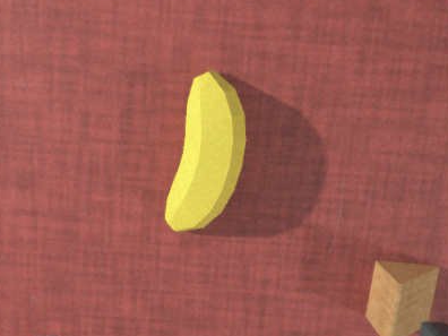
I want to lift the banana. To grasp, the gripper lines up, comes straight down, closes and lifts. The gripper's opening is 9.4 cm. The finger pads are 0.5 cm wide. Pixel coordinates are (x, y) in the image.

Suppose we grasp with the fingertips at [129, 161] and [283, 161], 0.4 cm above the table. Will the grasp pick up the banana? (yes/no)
yes
